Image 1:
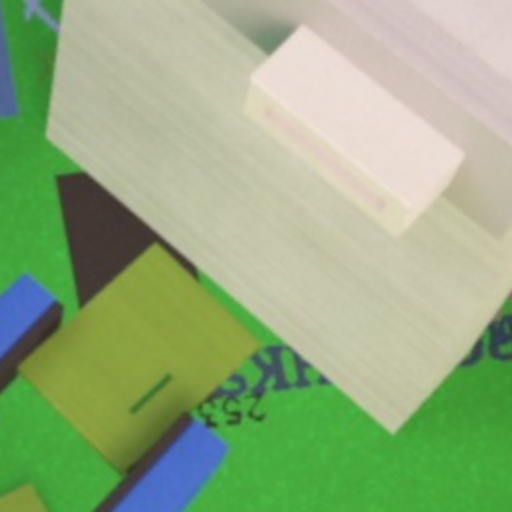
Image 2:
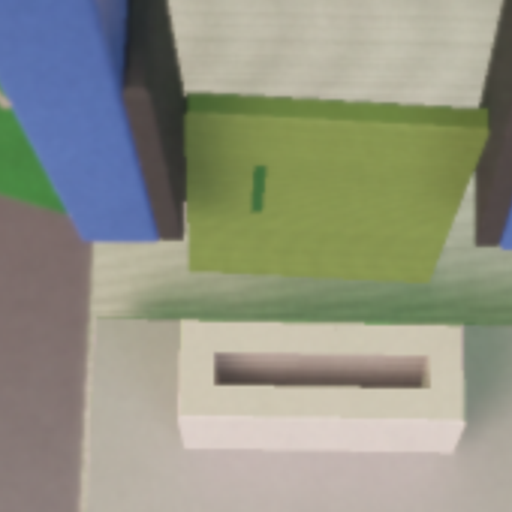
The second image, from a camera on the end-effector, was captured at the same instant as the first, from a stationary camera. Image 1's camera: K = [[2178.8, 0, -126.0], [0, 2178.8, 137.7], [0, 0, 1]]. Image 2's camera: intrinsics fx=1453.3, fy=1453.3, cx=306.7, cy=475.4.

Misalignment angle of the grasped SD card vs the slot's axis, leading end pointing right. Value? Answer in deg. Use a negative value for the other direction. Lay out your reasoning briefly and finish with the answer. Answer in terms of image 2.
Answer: Leading end at (309, 268)
30 mm back along its center line: (336, 122)
If it were straight, that would be at (316, 125)
The difference has a component of 19.9 px right
At about 12.52 px/mm, that's 19.9 / 12.52 = 1.6 mm
Its back end leans asin(1.6 / 30) = 3° that way, so its leading end points left
Answer: -3
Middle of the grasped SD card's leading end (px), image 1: (208, 294)
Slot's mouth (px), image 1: (323, 158)
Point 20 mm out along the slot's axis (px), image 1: (245, 237)
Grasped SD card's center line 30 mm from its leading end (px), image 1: (77, 413)
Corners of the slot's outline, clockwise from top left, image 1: (265, 103), (386, 202), (381, 212), (261, 114)
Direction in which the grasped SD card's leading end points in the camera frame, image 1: [0.74, -0.62, 0.26]
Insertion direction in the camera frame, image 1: [0.70, -0.65, 0.29]
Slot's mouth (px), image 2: (322, 370)
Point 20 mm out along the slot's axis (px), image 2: (327, 312)
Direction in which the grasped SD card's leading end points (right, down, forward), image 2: [-0.07, 0.25, 0.97]
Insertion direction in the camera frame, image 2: [-0.02, 0.24, 0.97]
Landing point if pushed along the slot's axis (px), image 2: (304, 368)
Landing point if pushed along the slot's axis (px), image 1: (332, 166)
